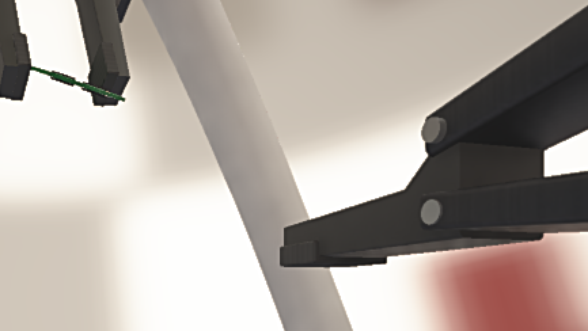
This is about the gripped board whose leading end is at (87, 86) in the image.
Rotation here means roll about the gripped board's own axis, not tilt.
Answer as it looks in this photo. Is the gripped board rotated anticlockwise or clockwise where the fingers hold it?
clockwise
